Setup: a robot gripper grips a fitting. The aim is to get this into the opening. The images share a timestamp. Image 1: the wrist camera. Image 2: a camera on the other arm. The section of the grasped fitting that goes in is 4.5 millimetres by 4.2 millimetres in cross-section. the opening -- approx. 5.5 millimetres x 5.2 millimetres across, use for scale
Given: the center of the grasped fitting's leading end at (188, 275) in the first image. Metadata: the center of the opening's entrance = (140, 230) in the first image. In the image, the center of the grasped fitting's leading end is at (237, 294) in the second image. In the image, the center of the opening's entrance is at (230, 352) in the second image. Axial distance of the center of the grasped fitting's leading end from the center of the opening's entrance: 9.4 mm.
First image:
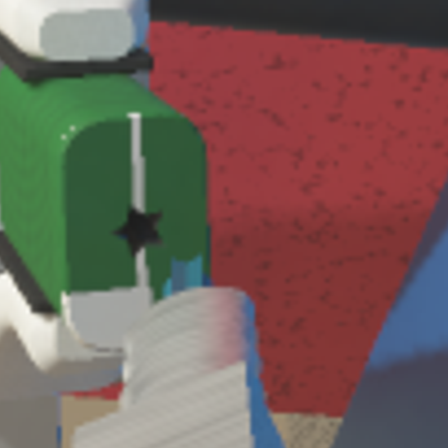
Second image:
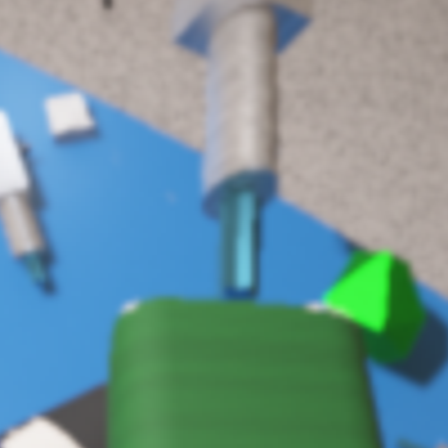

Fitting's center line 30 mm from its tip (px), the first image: (191, 423)
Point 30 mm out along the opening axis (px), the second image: (203, 148)
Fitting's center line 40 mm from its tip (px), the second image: (242, 12)
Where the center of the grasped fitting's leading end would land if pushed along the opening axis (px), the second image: (246, 367)
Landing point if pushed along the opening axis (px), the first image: (162, 249)
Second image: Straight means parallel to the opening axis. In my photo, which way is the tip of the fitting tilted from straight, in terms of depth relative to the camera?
Away from the camera
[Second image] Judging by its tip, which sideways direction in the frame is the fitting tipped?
Left
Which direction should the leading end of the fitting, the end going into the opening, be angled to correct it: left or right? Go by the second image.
right
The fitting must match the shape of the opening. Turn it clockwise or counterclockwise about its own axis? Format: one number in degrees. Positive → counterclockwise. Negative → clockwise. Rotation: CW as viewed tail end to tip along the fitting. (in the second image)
-22.4
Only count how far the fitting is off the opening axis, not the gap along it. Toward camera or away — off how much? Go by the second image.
2.5 mm away from the camera.
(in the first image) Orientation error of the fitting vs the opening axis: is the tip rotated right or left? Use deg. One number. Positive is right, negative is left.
14.1
